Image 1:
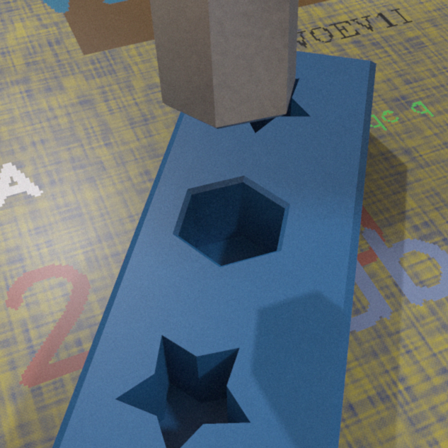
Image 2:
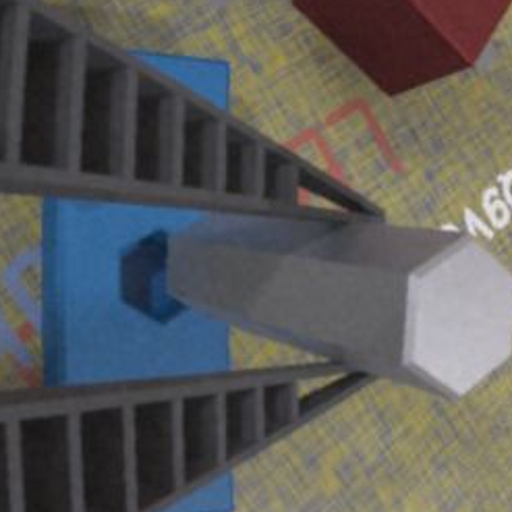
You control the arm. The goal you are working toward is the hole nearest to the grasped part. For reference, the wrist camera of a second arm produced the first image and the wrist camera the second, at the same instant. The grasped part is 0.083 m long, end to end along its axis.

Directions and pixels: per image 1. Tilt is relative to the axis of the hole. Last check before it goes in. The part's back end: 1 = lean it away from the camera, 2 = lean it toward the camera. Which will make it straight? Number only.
2
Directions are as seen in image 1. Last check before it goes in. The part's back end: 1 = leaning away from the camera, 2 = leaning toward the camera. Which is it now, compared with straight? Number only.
1
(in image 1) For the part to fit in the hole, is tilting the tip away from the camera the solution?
Yes
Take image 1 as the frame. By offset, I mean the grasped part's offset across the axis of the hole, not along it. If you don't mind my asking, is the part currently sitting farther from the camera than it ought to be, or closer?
closer
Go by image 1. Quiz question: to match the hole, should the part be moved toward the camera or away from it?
Away from it
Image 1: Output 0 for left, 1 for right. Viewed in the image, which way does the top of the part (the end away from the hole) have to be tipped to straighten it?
1
